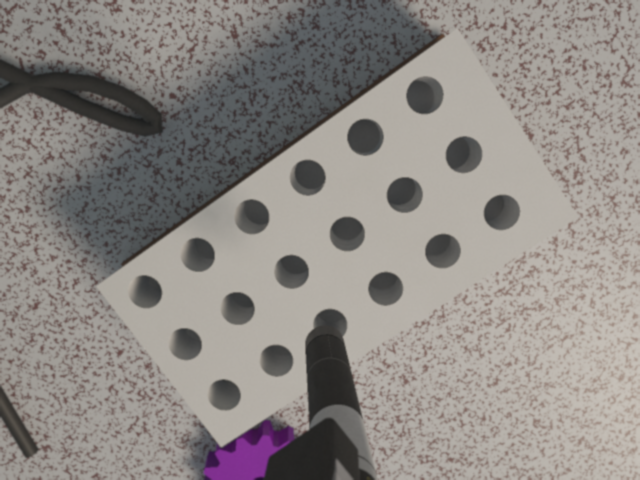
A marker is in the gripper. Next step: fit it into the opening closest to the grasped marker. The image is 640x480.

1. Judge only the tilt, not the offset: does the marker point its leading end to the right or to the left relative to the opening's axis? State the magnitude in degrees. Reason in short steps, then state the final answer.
Leading end at (324, 343)
30 mm back along its center line: (330, 383)
If it were straight, that would be at (320, 384)
The difference has a component of 9.4 px to the right
At about 3.91 px/mm, that's 9.4 / 3.91 = 2.4 mm
Its tail end leans asin(2.4 / 30) = 5° that way, so its leading end points to the left
Answer: left, 5°
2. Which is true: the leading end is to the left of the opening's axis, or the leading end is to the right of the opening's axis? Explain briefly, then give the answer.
Leading end at (324, 343), opening at (330, 325)
Gap along the axis ≈ 34.1 mm
Pushed straight in, it lands at (327, 309)
Its miss has a component of 4.0 px to the left
Scale that way ≈ 2.79 px/mm
Offset = 4.0 / 2.79 = 1.4 mm
Answer: left
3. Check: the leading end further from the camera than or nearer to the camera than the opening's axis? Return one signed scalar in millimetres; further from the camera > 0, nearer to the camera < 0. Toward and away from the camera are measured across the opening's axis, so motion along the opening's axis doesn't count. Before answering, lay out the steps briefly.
Leading end at (324, 343), opening at (330, 325)
Gap along the axis ≈ 34.1 mm
Pushed straight in, it lands at (327, 309)
Its miss has a component of 15.2 px nearer to the camera
Scale that way ≈ 2.67 px/mm
Offset = 15.2 / 2.67 = 5.7 mm
Answer: -5.7
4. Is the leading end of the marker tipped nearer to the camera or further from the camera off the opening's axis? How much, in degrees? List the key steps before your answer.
If it were straight, the marker would be seen about 20° from end-on
It's seen about 20° from end-on
Its tail end leans 20 - 20 = 0°
Answer: 0°
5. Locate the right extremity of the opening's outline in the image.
(347, 326)
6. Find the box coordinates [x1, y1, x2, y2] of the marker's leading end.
[308, 327, 340, 358]
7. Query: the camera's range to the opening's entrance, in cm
22.3 cm
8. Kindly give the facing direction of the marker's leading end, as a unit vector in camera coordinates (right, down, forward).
[-0.04, -0.17, 0.98]
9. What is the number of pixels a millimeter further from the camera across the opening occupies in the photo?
2.7
